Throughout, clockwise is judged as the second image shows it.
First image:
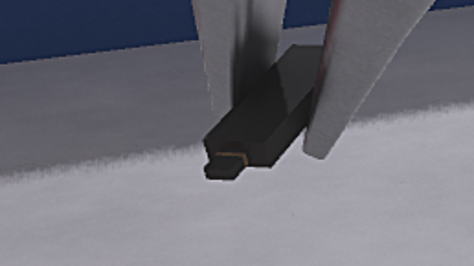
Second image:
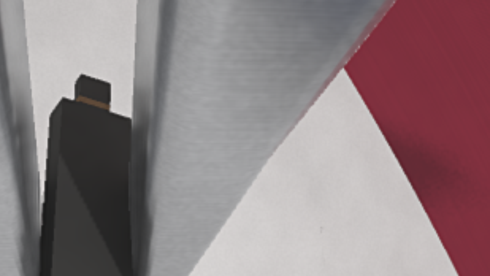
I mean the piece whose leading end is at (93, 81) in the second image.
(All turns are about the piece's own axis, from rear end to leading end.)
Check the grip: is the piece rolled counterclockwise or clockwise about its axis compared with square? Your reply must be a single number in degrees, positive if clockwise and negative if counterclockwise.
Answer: 26
